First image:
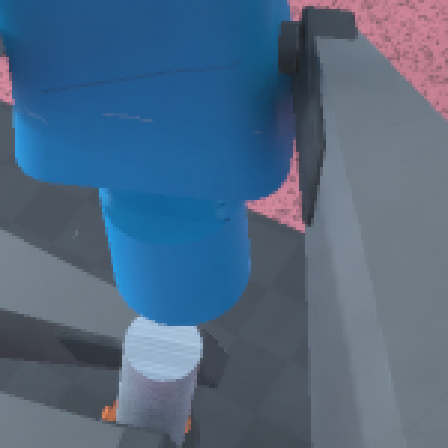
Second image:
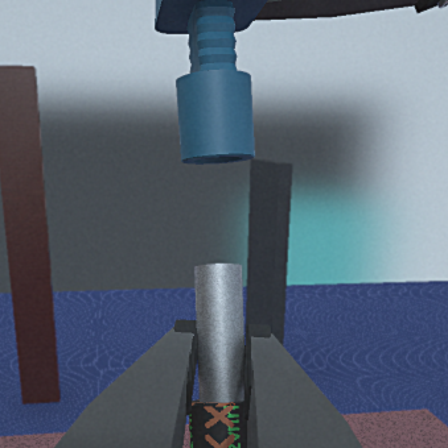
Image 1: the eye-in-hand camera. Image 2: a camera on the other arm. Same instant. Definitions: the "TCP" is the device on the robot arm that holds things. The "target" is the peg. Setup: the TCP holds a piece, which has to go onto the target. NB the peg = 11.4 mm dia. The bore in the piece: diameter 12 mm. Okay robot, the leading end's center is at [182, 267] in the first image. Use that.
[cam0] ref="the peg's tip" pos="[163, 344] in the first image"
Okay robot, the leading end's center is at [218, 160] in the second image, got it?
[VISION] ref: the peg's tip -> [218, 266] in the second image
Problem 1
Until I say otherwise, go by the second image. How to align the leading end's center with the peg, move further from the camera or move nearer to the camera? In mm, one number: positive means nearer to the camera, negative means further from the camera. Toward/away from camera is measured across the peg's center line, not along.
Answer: 1
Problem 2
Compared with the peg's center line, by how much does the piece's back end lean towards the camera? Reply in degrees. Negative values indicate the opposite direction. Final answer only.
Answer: 10
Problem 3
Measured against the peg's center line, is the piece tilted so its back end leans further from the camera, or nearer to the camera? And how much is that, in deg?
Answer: 10° nearer
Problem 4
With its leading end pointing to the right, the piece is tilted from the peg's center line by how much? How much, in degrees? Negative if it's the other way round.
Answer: 1
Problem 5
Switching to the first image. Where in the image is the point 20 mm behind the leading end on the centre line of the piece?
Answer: [170, 176]
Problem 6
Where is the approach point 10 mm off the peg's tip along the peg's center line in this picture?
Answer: [168, 313]
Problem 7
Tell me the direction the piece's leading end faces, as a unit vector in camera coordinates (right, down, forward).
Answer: [0.11, 0.69, 0.72]
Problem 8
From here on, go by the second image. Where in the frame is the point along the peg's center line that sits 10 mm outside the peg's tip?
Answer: [216, 225]
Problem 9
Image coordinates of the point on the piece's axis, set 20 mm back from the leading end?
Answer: [213, 72]
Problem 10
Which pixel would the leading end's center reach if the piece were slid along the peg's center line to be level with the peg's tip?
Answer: [221, 267]
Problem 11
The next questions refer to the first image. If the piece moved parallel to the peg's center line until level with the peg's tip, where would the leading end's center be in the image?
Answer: [168, 353]
